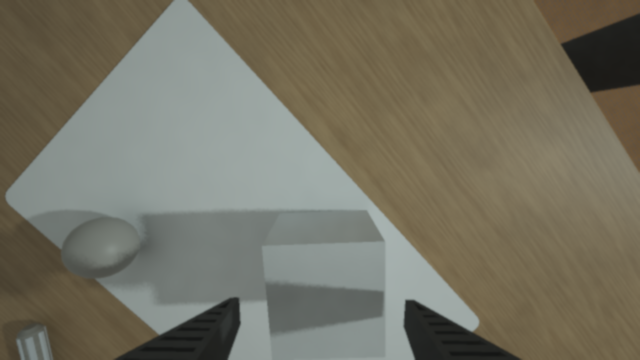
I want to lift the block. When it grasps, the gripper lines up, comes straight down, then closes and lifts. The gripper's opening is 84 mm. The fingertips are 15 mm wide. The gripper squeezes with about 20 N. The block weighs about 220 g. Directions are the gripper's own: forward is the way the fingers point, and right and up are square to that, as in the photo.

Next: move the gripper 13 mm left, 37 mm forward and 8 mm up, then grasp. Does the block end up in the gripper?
No

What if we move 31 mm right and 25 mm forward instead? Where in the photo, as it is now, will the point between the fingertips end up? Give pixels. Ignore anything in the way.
(373, 284)

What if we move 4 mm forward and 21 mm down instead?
(322, 341)

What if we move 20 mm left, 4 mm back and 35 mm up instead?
(280, 252)

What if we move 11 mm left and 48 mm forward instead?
(306, 264)

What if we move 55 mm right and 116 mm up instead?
(451, 73)

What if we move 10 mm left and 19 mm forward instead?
(304, 288)

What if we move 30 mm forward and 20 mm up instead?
(322, 248)
